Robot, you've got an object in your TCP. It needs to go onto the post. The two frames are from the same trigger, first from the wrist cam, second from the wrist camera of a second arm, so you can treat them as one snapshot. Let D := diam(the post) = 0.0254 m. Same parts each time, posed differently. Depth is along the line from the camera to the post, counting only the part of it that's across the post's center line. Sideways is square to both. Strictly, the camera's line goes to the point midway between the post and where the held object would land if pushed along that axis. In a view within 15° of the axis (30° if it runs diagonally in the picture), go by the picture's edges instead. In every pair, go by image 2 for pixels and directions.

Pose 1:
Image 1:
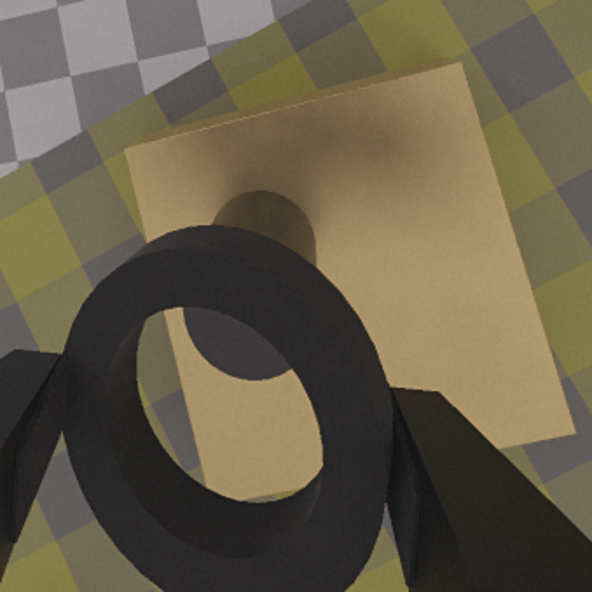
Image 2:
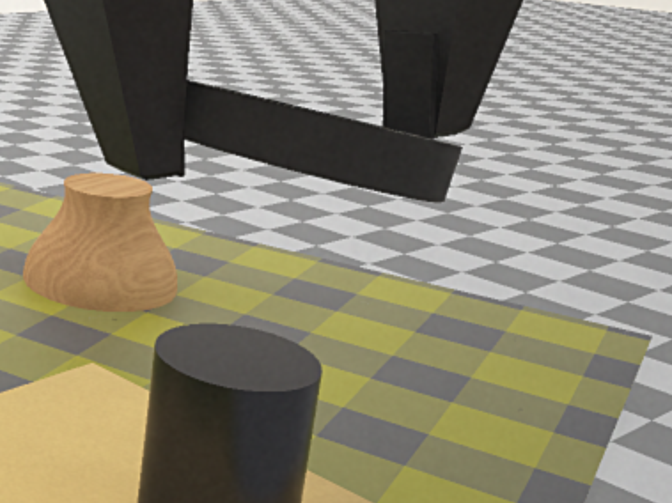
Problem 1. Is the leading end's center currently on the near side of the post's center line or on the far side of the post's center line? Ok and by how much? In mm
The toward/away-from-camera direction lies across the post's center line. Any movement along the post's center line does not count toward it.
5.2 mm to the near side

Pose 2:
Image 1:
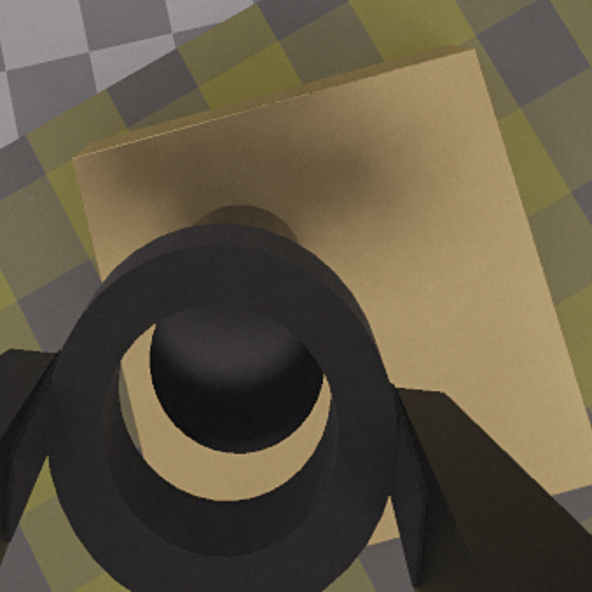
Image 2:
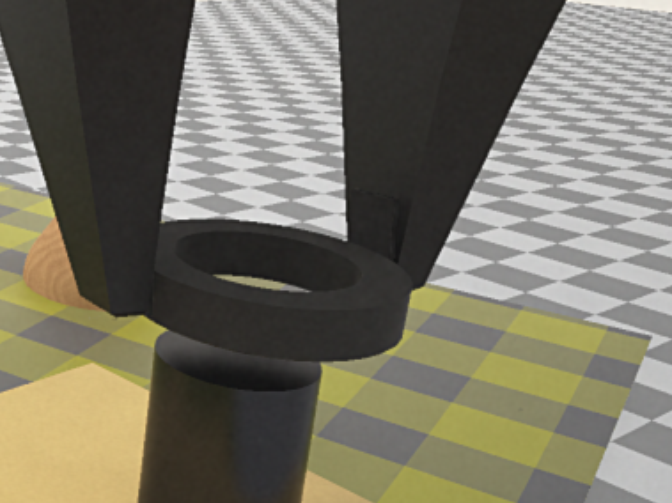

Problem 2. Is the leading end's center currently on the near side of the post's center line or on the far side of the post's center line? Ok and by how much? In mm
0.2 mm to the near side

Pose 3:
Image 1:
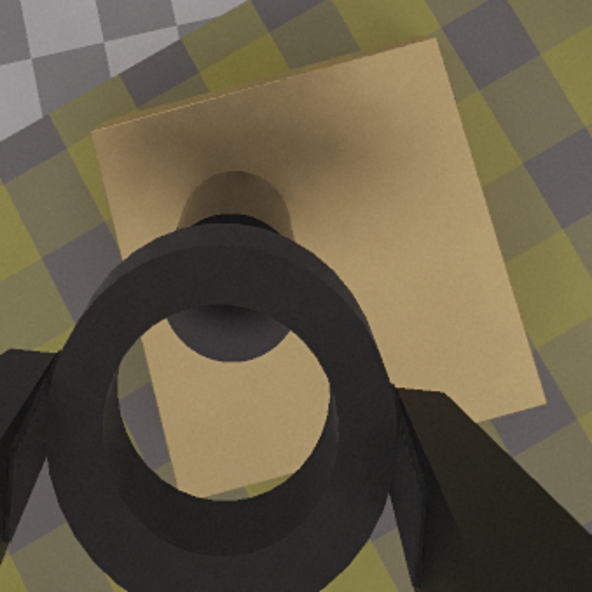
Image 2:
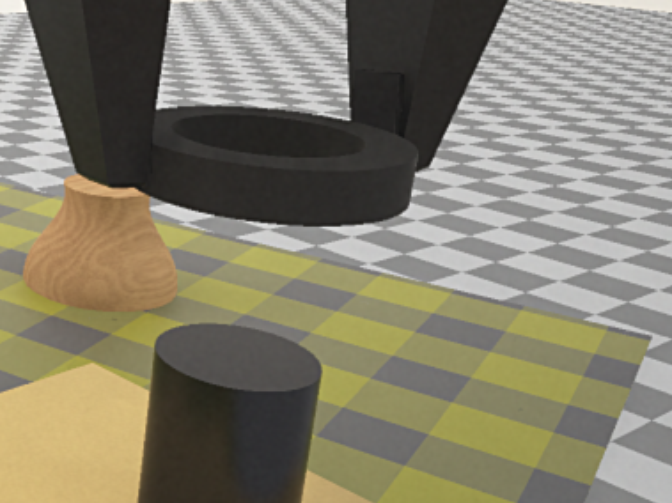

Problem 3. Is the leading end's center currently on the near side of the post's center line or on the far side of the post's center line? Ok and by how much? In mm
0.0 mm
